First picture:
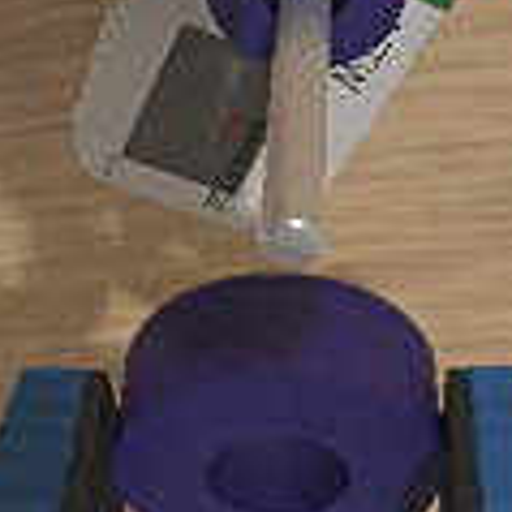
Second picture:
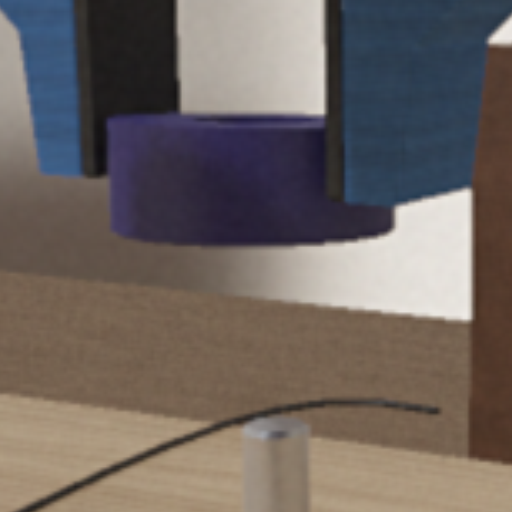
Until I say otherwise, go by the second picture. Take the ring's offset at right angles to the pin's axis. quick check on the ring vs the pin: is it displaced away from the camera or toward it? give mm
toward the camera, 2.4 mm
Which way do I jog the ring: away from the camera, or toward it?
away
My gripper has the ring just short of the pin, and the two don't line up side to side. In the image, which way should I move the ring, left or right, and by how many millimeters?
Right, 1.7 mm
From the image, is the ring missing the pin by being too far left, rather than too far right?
Yes
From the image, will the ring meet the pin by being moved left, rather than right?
No
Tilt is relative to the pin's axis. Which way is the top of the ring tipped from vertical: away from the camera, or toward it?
away
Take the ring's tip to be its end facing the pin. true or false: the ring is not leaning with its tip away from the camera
true
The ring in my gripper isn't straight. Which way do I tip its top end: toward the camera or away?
Toward the camera.
